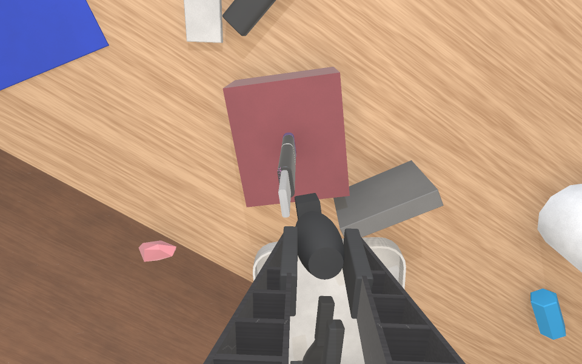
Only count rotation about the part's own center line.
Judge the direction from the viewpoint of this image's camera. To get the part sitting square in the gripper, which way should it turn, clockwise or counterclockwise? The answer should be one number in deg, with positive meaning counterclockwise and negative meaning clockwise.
-10

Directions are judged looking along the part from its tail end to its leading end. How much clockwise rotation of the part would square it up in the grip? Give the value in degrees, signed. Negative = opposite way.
10

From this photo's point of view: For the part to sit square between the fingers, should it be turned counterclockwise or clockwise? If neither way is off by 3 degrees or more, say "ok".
Clockwise

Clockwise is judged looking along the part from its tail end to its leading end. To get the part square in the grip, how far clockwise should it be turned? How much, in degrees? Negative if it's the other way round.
10
